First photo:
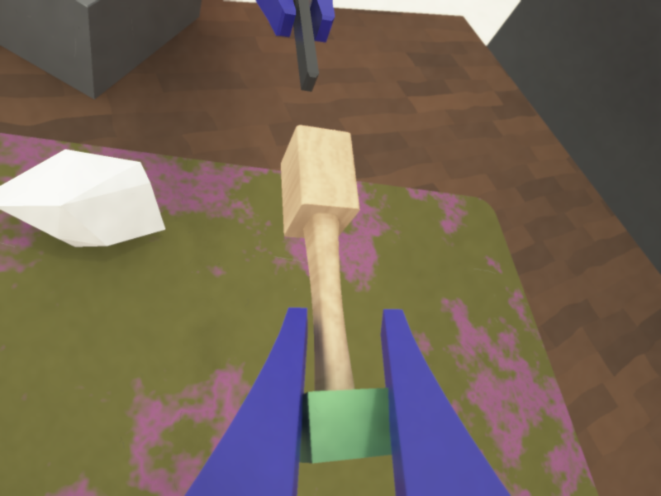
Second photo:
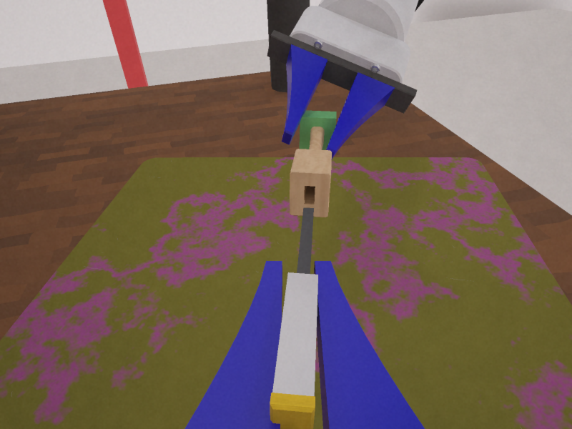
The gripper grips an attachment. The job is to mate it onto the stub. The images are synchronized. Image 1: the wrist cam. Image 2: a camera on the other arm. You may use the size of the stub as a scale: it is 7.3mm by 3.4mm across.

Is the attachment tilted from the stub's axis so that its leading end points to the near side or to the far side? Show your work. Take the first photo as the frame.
Leading end at (314, 149)
50 mm back along its center line: (328, 322)
If it were straight, that would be at (335, 320)
The difference has a component of 1.9 px to the far side
At about 1.15 px/mm, that's 1.9 / 1.15 = 1.7 mm
Its rear end leans asin(1.7 / 50) = 2° that way, so its leading end points to the near side
Final answer: near side
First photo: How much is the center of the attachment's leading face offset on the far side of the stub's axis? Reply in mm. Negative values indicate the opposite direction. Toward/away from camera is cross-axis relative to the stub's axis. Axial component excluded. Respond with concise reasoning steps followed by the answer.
The first photo: leading end at (314, 149), stub at (310, 84)
The second photo: leading end at (309, 195), stub at (308, 215)
Let g be the gap along the axis, d the offset away from the first photo's camera, and s the offset to the right in the first photo
s ≈ -1.2 mm
In the first photo it looks 17.2 mm out along the axis: 0.71 g + 0.71 d = 17.2
In the second photo it looks 7.8 mm out along the axis: 0.55 g - 0.79 d + 0.29 s = 7.8
Solving: g = 20.4 mm, d = 3.9 mm
Final answer: +3.9
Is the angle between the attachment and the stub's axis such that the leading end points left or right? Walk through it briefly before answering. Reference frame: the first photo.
Leading end at (314, 149)
50 mm back along its center line: (328, 322)
If it were straight, that would be at (335, 320)
The difference has a component of 7.7 px left
At about 4.2 px/mm, that's 7.7 / 4.2 = 1.8 mm
Its rear end leans asin(1.8 / 50) = 2° that way, so its leading end points right
Final answer: right
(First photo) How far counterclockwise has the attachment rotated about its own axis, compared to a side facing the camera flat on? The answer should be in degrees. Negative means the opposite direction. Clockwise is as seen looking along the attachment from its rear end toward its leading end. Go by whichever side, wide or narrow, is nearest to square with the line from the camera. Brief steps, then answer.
Across its leading end, its midline runs from (287, 145) to (339, 152)
Square to the camera, that would run from (287, 151) to (341, 147)
So it's rolled about 20° clockwise
Final answer: -20
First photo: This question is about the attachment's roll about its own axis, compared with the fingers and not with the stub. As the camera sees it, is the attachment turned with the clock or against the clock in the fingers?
with
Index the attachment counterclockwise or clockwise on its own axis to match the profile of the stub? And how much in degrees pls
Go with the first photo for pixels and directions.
0 degrees
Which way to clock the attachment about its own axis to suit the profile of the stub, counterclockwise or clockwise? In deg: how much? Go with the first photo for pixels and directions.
0 degrees
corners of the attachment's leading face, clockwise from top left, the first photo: (297, 123), (351, 132), (328, 170), (279, 164)
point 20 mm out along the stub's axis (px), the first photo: (317, 138)
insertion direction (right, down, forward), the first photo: [-0.12, -0.90, 0.42]
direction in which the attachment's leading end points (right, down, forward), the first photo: [-0.08, -0.92, 0.39]
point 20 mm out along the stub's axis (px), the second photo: (310, 186)
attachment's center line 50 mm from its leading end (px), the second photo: (315, 148)
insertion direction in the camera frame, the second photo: [-0.09, 0.54, -0.84]
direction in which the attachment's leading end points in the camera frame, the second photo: [-0.11, 0.50, -0.86]
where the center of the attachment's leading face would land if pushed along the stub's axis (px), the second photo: (307, 225)
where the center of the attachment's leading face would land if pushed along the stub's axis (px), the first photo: (307, 94)
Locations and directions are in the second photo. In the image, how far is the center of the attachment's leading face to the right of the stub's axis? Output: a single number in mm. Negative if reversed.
-0.2
